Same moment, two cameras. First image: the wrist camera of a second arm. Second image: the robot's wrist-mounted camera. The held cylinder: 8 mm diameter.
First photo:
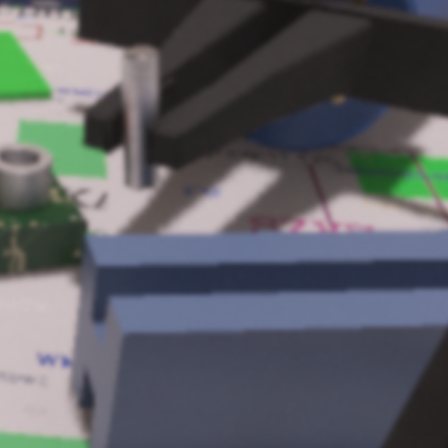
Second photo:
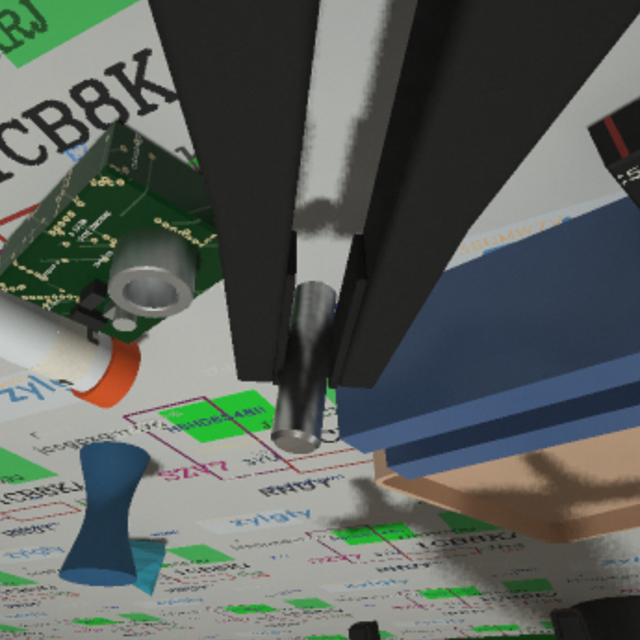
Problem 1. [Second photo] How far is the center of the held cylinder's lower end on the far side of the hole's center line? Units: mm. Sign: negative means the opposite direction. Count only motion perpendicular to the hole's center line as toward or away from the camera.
-4
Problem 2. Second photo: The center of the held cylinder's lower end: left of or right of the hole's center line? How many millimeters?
right, 31 mm
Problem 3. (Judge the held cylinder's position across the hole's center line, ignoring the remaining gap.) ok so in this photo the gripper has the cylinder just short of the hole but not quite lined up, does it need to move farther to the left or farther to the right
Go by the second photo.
farther to the left
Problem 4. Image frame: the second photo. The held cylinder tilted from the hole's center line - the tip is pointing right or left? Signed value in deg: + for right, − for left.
+9
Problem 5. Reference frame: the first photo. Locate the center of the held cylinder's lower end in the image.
(141, 186)
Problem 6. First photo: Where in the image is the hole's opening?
(19, 156)
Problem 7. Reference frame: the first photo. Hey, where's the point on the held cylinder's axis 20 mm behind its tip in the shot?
(140, 101)
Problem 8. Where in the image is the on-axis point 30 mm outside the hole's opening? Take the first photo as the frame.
(27, 34)
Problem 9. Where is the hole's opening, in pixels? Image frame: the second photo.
(150, 294)
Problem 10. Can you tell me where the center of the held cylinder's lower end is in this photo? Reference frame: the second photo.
(315, 291)
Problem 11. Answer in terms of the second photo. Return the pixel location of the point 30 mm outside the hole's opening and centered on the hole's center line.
(132, 442)
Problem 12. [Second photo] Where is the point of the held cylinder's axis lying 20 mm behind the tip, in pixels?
(303, 384)
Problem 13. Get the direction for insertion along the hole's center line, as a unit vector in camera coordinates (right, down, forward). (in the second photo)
[0.02, -0.80, 0.60]
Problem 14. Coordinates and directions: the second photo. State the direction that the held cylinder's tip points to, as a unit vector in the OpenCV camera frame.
[0.18, -0.78, 0.60]
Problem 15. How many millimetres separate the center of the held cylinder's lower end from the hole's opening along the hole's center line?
1 mm
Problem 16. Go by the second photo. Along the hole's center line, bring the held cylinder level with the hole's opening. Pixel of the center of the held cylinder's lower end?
(315, 288)
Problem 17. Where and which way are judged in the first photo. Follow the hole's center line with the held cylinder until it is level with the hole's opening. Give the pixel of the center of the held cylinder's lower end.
(140, 188)
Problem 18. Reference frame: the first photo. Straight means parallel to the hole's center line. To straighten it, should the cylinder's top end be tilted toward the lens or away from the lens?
Toward the lens, 5 degrees.
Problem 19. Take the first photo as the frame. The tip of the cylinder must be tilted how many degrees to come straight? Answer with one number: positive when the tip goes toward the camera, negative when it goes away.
-5°
